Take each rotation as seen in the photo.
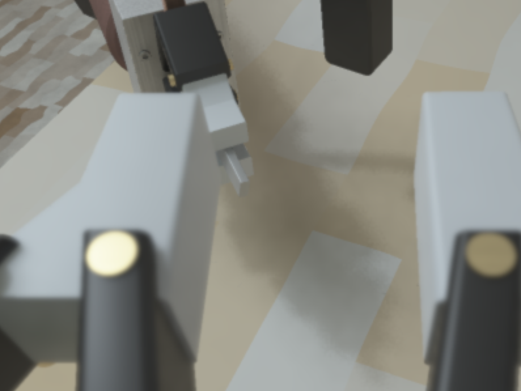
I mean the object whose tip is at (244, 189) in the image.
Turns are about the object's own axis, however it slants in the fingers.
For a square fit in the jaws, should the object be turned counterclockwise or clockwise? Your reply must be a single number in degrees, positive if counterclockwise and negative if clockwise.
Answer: 12.2
